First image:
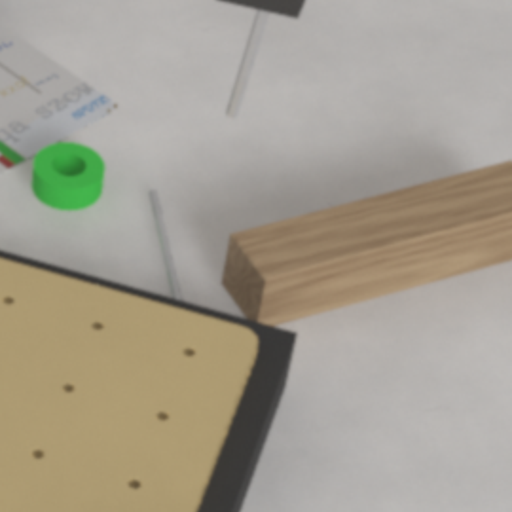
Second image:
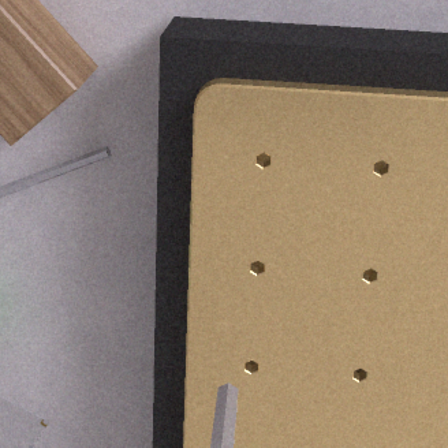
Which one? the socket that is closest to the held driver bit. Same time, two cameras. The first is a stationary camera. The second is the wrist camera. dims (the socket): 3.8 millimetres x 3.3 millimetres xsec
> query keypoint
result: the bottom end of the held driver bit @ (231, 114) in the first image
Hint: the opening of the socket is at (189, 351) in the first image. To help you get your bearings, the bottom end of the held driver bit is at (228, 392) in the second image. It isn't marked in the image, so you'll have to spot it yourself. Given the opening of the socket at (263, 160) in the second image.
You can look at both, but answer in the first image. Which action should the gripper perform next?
Tilt the held driver bit's tail end 6 degrees to the left, pivoting on its tip. Move the held driver bit 1 mm toward the viewer. Then push it straight in.
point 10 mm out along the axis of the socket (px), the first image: (193, 327)
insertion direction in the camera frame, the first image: [0.03, 0.72, 0.69]
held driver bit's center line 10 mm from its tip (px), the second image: (223, 434)
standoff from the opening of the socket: 89 mm
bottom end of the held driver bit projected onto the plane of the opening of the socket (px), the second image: (258, 159)
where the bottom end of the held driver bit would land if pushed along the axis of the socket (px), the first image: (191, 348)
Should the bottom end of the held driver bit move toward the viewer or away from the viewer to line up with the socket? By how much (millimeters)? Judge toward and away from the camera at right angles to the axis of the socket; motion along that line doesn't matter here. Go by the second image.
0 mm
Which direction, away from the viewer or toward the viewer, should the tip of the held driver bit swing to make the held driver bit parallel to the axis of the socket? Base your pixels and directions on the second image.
toward
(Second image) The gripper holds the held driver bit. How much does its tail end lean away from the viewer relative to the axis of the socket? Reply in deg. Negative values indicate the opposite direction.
-6
